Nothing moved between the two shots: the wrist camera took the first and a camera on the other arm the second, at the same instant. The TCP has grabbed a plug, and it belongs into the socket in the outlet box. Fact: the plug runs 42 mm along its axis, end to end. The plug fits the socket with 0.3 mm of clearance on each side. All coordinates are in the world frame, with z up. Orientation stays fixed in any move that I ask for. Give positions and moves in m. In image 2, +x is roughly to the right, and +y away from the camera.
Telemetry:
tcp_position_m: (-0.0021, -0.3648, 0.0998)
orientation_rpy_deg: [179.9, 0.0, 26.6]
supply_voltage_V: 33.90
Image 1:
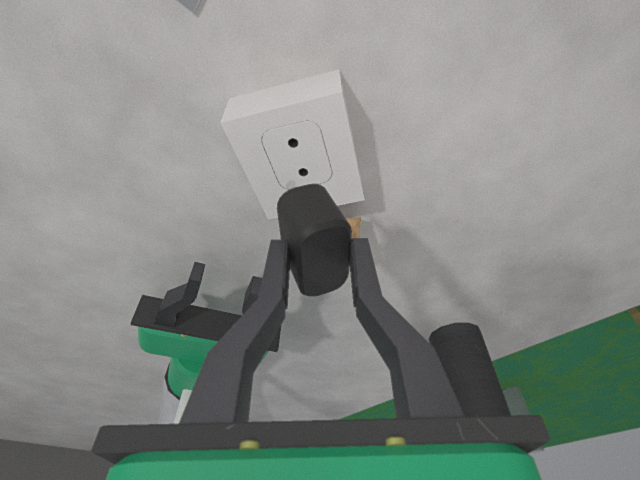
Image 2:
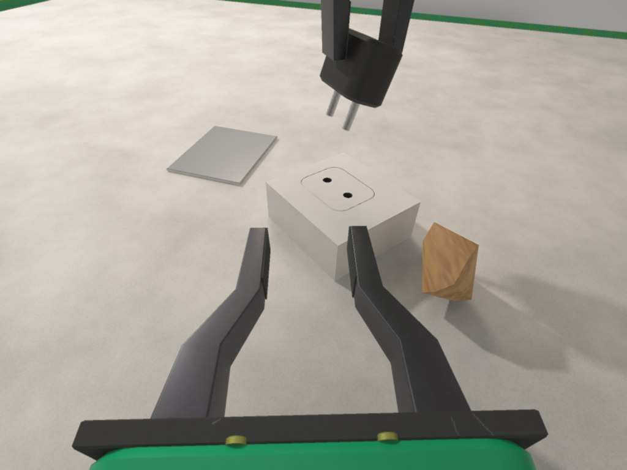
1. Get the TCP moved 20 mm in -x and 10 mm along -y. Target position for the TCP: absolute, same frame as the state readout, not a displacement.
(-0.0221, -0.3748, 0.0998)
